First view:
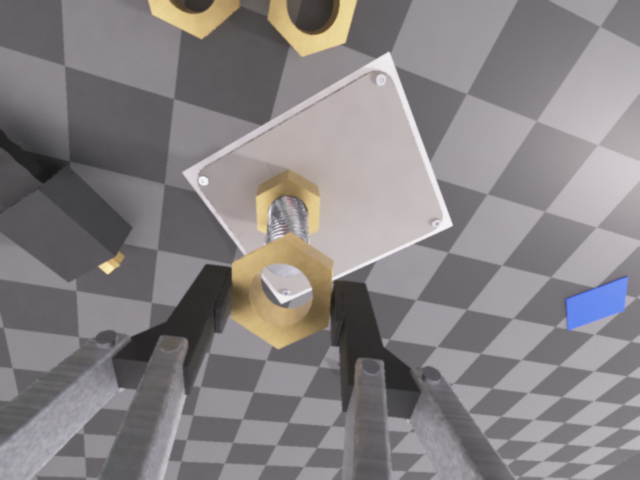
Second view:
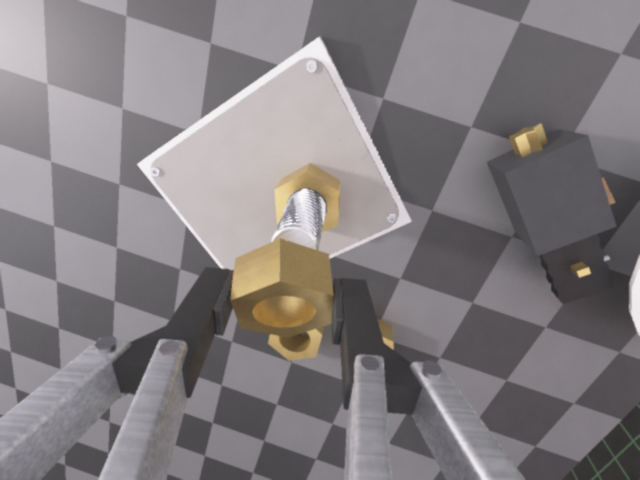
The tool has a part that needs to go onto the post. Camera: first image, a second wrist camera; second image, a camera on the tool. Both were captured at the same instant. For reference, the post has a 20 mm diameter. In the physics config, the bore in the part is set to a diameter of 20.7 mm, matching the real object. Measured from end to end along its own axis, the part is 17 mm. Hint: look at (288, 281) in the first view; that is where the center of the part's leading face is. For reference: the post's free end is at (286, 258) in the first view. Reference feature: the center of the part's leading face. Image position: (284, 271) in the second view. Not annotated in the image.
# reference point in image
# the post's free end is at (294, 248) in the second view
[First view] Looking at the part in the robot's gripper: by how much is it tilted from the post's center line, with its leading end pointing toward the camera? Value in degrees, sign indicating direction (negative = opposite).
-21
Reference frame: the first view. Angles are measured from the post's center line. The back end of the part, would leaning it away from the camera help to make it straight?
Yes
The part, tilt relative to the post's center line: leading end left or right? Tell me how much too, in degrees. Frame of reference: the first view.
Right, 9 degrees
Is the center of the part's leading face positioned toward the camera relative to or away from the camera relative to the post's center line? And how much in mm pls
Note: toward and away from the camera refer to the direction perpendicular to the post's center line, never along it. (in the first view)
0 mm
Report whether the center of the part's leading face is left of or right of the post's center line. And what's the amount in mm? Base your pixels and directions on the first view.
Right, 1 mm
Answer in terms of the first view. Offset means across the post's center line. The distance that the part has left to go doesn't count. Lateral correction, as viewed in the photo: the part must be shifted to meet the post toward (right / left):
Left
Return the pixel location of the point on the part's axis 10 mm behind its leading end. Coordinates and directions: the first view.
(284, 289)
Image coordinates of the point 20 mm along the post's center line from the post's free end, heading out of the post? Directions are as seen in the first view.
(285, 287)
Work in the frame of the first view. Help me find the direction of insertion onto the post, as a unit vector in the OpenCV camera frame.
[-0.05, -0.50, 0.86]
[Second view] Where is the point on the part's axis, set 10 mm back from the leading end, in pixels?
(284, 294)
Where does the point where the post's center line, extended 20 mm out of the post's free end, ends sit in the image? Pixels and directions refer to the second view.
(285, 276)
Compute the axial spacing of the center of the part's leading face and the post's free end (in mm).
16 mm
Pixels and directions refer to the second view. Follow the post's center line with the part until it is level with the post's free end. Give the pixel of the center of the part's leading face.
(291, 249)
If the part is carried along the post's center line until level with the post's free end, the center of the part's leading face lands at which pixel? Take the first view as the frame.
(289, 258)
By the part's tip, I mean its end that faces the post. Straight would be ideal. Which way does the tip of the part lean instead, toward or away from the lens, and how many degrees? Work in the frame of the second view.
Toward the lens, 18°
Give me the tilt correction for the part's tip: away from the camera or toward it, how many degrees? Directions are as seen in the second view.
Away from the camera, 18°
